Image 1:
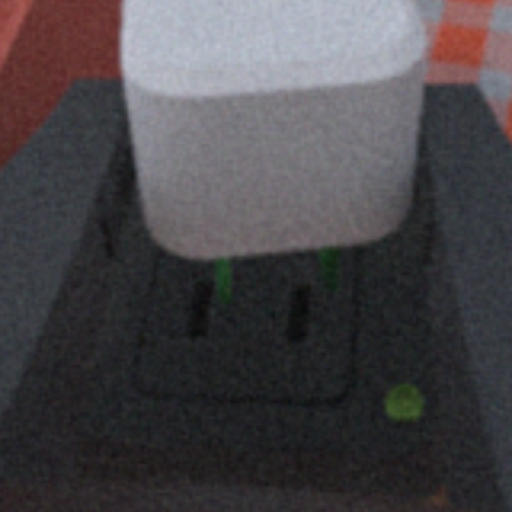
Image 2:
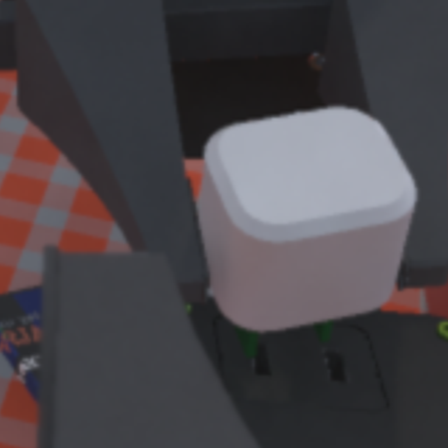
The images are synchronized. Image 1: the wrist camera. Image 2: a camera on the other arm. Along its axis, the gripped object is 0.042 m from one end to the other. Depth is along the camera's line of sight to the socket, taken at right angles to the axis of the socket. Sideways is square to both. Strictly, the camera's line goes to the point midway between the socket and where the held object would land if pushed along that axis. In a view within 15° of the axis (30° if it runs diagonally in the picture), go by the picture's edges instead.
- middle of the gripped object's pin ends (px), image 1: [276, 277]

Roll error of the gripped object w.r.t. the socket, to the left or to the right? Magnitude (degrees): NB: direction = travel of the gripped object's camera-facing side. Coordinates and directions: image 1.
13° right
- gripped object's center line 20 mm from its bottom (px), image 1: [273, 159]
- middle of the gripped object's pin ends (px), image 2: [281, 335]
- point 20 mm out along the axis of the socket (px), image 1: [216, 233]
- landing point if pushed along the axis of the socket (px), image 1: [284, 300]
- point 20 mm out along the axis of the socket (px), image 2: [323, 267]
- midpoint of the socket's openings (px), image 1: [249, 309]

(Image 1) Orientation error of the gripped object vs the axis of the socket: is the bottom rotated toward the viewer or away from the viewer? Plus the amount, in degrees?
9° toward

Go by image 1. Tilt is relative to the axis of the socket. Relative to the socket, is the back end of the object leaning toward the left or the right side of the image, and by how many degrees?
Toward the right side, 12 degrees

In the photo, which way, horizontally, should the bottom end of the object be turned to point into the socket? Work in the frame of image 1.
Right
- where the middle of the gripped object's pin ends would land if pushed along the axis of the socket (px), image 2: [273, 364]
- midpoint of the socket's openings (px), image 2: [298, 361]
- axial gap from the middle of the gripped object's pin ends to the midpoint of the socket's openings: 6.4 mm

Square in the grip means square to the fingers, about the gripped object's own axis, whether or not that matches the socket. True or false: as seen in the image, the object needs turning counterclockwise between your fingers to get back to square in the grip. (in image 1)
False
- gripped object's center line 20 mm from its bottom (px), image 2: [294, 258]

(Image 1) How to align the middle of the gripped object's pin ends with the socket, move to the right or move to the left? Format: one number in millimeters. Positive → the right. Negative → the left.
-4.5

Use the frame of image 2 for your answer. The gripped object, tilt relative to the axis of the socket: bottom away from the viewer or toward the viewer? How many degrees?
15° away

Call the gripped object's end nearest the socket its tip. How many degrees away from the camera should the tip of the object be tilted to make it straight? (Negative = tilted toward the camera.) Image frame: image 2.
-15°
